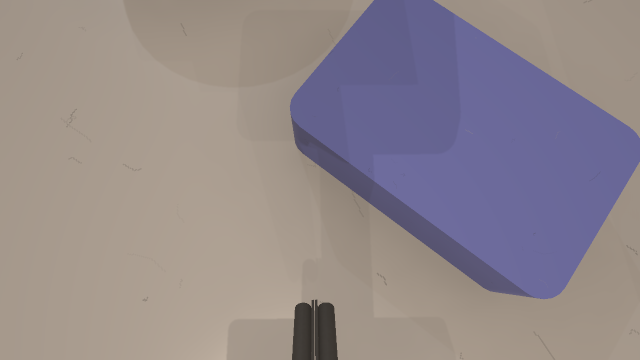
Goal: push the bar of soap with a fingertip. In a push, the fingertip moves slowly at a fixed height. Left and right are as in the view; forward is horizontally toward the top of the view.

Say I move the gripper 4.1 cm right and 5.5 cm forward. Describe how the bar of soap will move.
It slides along with almost no turn.

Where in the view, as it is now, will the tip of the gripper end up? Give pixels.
(453, 137)

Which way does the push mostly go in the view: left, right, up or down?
up

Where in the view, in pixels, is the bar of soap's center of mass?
(449, 141)

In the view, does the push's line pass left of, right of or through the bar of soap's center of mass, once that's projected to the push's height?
Through it

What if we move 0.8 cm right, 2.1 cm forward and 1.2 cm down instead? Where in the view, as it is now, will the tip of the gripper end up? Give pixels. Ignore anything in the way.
(342, 251)

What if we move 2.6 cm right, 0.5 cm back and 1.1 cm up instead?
(424, 359)

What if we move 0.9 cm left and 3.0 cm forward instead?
(283, 217)

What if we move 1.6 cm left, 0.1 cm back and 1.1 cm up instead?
(247, 342)

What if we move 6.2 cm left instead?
(79, 331)
